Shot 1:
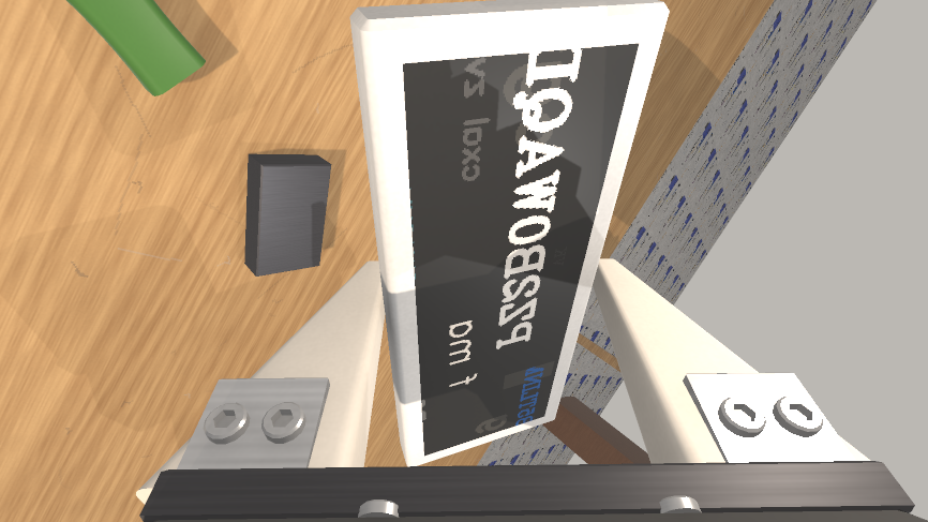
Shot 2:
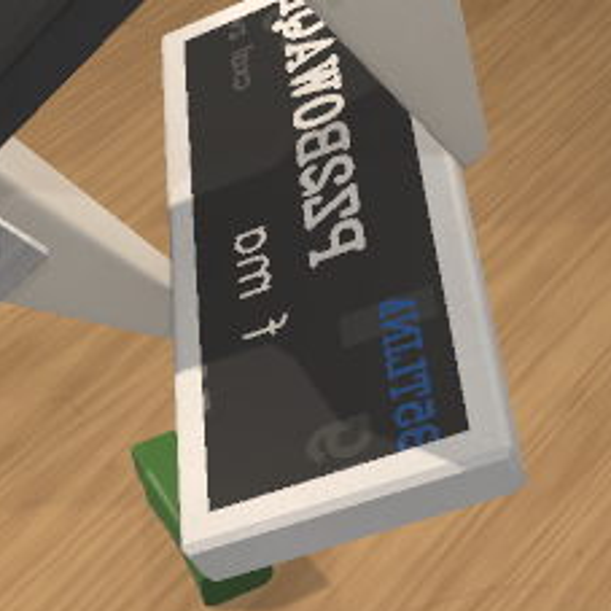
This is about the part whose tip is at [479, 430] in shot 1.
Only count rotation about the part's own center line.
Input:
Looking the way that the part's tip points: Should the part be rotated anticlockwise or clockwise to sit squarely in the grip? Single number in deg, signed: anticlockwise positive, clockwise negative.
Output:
-19
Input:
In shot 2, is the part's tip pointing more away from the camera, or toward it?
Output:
toward
